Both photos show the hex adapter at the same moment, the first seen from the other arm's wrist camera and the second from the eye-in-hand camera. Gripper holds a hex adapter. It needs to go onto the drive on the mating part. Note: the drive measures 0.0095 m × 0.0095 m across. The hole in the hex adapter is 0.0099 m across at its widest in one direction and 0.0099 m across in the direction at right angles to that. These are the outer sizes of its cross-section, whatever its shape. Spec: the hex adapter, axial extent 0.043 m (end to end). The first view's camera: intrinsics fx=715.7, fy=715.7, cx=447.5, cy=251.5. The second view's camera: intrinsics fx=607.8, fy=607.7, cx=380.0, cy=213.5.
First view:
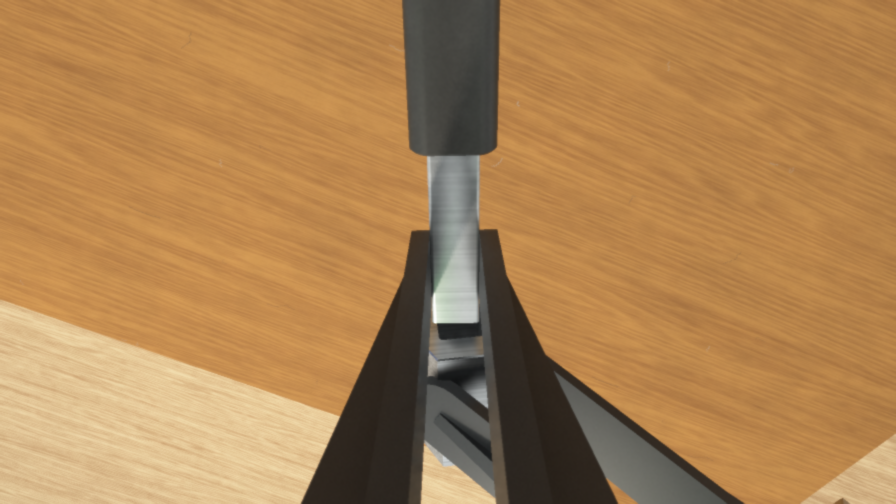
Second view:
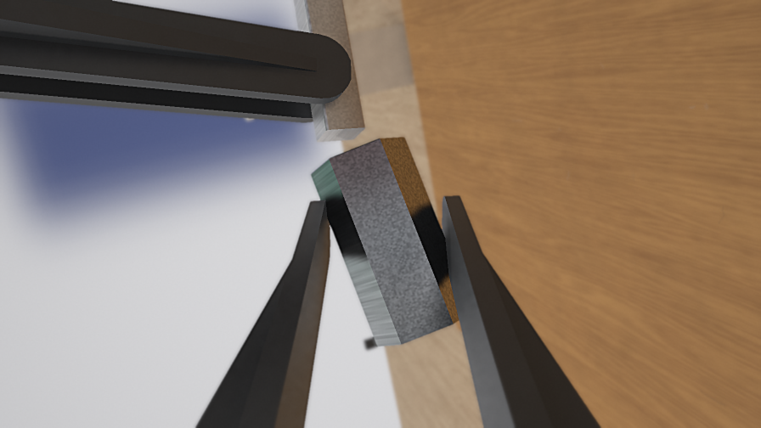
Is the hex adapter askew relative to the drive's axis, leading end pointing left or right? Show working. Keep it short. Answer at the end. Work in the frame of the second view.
Leading end at (357,154)
30 mm back along its center line: (405,276)
If it were straight, that would be at (379,283)
The difference has a component of 26.6 px right
At about 4.42 px/mm, that's 26.6 / 4.42 = 6.0 mm
Its tail end leans asin(6.0 / 30) = 12° that way, so its leading end points left
=> left
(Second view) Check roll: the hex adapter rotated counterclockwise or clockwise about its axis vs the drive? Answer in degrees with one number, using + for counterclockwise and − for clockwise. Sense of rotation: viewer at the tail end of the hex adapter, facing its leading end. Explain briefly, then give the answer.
Across its leading end, its midline runs from (318,165) to (392,144)
Matched to the drive, that would run from (317,167) to (394,142)
So it's rolled about 6° clockwise
=> -6
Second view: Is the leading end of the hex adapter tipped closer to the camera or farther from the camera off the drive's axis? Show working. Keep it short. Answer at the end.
If it were straight, the hex adapter would be seen about 76° from end-on
It's seen about 81° from end-on
Its tail end leans 81 - 76 = 5° farther from the camera, so its leading end points closer to the camera
=> closer
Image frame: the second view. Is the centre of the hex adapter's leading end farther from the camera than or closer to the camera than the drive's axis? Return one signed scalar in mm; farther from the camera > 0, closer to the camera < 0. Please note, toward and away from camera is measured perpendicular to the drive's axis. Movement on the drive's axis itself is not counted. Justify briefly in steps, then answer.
The second view: leading end at (357,154), drive at (340,135)
The first view: leading end at (459,320), drive at (455,309)
Let g be the gap along the axis, d the offset away from the second view's camera, and s the offset to the right in the second view
s ≈ 3.0 mm
In the second view it looks 5.0 mm out along the axis: 0.96 g + 0.27 d = 5.0
In the first view it looks 0.8 mm across the axis (right is positive): -0.94 d + 0.35 s = 0.8
Solving: g = 5.1 mm, d = 0.3 mm
=> 0.3
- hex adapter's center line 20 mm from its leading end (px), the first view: (460,375)
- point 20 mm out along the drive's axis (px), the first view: (456,381)
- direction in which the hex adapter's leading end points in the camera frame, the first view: [-0.03, -0.72, -0.69]
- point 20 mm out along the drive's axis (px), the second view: (355,219)
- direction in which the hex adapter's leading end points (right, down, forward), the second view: [-0.37, -0.93, 0.06]
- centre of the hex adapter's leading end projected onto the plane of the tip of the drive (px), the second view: (353,133)
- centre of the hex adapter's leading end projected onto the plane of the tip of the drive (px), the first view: (459,301)
